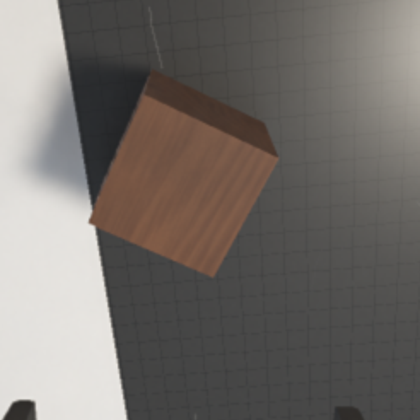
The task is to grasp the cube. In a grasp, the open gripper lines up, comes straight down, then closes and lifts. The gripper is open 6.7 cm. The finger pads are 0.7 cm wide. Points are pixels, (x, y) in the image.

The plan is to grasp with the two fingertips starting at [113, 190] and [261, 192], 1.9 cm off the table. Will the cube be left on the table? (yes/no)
yes
